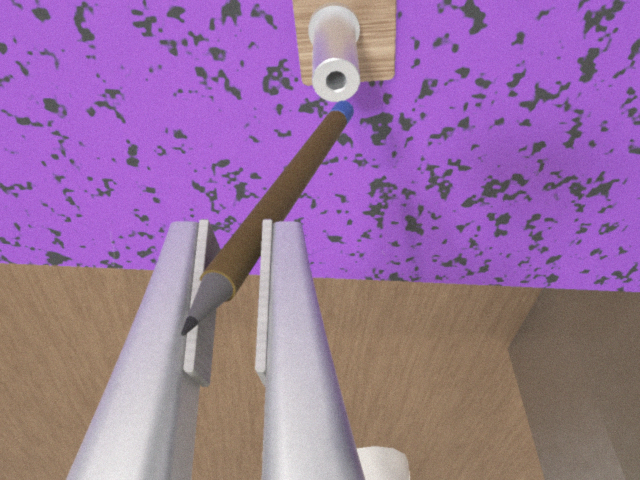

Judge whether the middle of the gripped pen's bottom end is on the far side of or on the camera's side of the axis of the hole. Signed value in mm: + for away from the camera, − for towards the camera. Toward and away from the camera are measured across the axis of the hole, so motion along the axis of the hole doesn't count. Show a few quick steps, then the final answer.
Leading end at (344, 109), hole at (336, 81)
Gap along the axis ≈ 23.2 mm
Pushed straight in, it lands at (342, 76)
Its miss has a component of 4.8 px towards the camera
Scale that way ≈ 2.42 px/mm
Offset = 4.8 / 2.42 = 2.0 mm
=> -2.0
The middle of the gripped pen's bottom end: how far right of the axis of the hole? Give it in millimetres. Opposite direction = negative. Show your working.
Leading end at (344, 109), hole at (336, 81)
Gap along the axis ≈ 23.2 mm
Pushed straight in, it lands at (342, 76)
Its miss has a component of 6.3 px right
Scale that way ≈ 2.65 px/mm
Offset = 6.3 / 2.65 = 2.4 mm
=> 2.4
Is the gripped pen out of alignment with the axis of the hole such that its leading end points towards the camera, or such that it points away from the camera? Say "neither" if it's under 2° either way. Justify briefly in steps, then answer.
Leading end at (344, 109)
50 mm back along its center line: (302, 168)
If it were straight, that would be at (349, 207)
The difference has a component of 34.7 px towards the camera
At about 2.79 px/mm, that's 34.7 / 2.79 = 12.4 mm
Its rear end leans asin(12.4 / 50) = 14° that way, so its leading end points away from the camera
=> Away
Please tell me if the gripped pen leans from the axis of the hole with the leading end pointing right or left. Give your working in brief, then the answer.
Leading end at (344, 109)
50 mm back along its center line: (302, 168)
If it were straight, that would be at (349, 207)
The difference has a component of 44.6 px left
At about 3.64 px/mm, that's 44.6 / 3.64 = 12.3 mm
Its rear end leans asin(12.3 / 50) = 14° that way, so its leading end points right
=> Right
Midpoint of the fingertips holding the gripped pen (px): (241, 235)
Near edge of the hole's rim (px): (335, 71)
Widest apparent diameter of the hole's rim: 21 px
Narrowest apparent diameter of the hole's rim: 19 px
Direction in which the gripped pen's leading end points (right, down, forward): [0.26, -0.51, 0.82]
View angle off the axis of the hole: 29°
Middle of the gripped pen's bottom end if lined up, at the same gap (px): (337, 115)
